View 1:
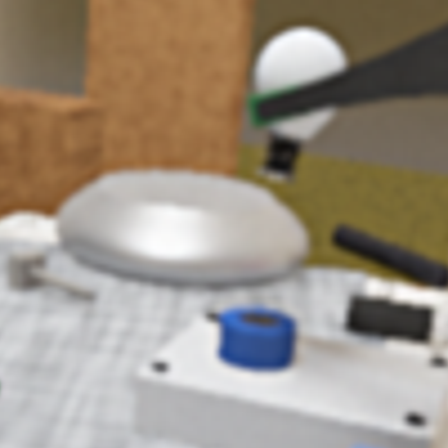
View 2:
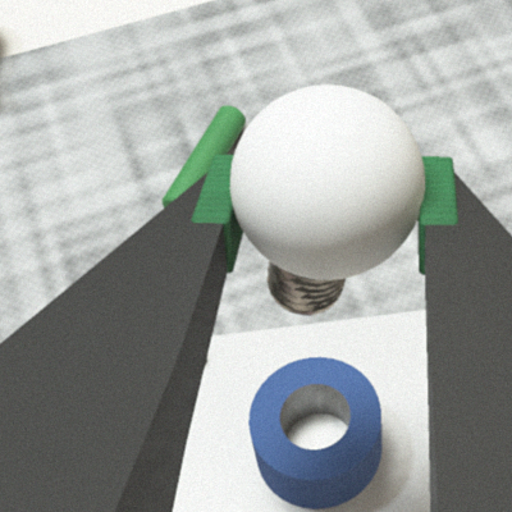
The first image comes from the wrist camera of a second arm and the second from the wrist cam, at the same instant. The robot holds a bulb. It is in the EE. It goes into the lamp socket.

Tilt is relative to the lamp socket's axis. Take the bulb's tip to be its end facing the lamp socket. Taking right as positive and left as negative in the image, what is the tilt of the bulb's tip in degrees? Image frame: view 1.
-8°
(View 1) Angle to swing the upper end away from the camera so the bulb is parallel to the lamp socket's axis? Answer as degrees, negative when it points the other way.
-8
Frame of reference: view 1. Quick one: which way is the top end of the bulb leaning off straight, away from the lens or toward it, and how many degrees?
Away from the lens, 8°
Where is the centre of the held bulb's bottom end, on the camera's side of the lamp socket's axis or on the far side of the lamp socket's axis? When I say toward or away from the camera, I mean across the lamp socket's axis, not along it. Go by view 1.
Far side
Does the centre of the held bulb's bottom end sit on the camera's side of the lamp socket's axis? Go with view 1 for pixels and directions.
No
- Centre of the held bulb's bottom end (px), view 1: (276, 176)
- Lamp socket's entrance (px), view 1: (259, 319)
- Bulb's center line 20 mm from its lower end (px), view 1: (295, 106)
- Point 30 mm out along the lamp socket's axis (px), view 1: (271, 221)
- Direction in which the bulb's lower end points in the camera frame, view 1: [-0.23, 0.93, 0.30]
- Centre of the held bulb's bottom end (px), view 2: (304, 282)
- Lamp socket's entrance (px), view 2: (315, 415)
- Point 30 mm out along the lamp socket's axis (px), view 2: (304, 329)
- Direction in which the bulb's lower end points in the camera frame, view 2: [-0.17, 0.60, 0.78]
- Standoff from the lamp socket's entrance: 42.7 mm
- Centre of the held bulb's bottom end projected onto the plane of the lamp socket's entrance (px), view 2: (320, 413)
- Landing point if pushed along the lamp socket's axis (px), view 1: (259, 318)
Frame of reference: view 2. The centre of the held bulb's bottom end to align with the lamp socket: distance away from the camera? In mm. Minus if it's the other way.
-0.3
